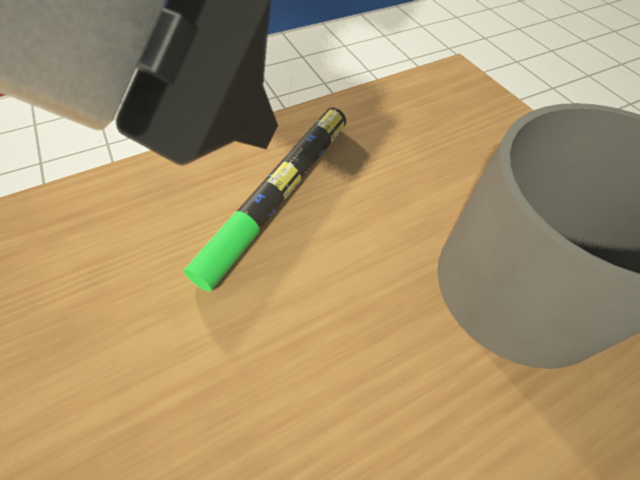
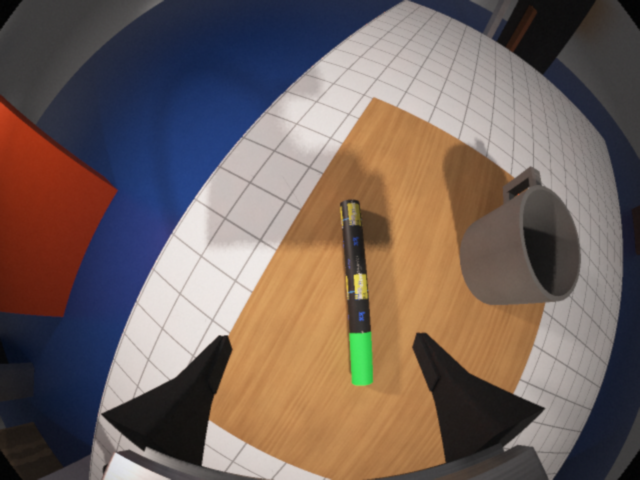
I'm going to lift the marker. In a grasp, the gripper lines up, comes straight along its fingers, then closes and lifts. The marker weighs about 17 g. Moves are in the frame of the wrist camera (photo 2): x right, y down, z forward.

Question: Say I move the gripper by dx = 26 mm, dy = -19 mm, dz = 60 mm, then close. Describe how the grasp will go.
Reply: The fingers miss it, and close on air.

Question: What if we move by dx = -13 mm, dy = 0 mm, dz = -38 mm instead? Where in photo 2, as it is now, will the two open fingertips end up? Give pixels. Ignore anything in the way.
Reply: (165, 375) and (416, 385)
